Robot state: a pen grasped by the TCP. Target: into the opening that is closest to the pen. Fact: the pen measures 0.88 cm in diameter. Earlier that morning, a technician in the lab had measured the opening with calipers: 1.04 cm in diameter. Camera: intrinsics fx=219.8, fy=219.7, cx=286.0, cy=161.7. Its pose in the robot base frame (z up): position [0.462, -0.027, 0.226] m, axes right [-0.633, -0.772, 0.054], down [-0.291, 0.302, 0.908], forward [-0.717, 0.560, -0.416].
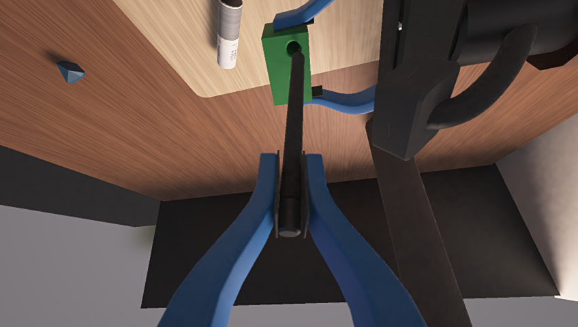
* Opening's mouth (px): (293, 49)
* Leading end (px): (298, 49)
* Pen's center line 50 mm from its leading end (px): (296, 92)
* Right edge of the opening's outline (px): (300, 48)
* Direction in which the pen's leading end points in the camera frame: [0.06, -0.81, 0.59]
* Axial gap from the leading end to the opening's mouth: 0.2 mm
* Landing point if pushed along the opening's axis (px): (298, 49)
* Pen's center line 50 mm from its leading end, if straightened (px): (301, 82)
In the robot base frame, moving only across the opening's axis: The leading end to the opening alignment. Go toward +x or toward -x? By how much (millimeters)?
+x, 2.3 mm
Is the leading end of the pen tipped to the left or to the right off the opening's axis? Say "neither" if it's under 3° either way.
Right
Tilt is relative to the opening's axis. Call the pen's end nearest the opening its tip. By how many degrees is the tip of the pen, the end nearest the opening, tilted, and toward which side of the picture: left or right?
4° to the right
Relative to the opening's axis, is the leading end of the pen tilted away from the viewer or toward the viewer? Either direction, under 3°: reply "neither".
Toward
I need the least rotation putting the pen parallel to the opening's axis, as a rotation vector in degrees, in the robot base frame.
[7, 4, -1]
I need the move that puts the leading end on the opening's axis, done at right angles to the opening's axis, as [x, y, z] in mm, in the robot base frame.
[2.3, 2.9, -0.2]
